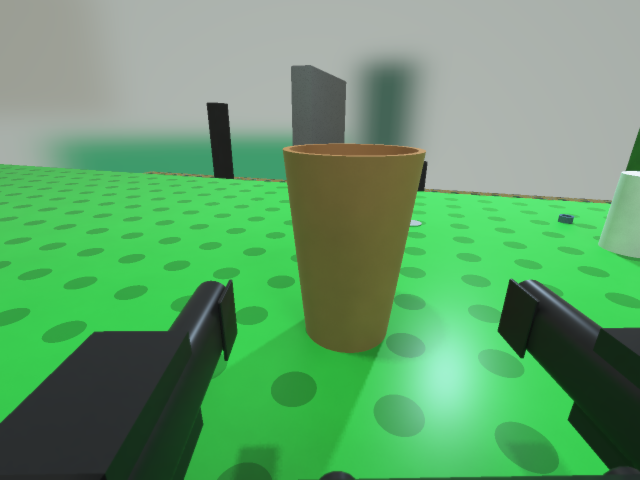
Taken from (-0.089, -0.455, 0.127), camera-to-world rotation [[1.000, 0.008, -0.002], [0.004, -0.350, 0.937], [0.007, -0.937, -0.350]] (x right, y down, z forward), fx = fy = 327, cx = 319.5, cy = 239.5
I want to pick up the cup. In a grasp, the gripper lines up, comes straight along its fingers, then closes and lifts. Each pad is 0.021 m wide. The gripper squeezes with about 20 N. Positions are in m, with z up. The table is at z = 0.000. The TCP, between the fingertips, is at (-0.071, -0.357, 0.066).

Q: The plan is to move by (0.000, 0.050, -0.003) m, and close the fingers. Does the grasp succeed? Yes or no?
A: No
